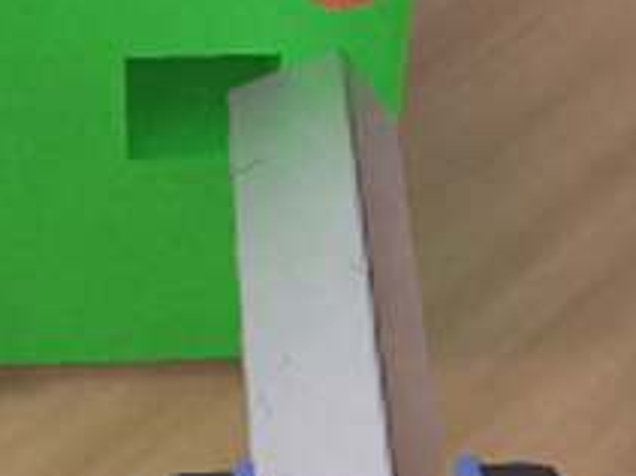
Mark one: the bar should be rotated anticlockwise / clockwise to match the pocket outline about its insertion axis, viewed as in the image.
clockwise

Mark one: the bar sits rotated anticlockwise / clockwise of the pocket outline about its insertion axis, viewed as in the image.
anticlockwise

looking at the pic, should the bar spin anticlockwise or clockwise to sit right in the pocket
clockwise

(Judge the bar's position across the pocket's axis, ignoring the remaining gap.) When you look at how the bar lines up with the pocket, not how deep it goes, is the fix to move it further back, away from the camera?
No

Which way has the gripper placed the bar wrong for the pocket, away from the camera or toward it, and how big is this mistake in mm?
Away from the camera, 0.9 mm.

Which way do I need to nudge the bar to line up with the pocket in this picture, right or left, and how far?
Left, 8.2 mm
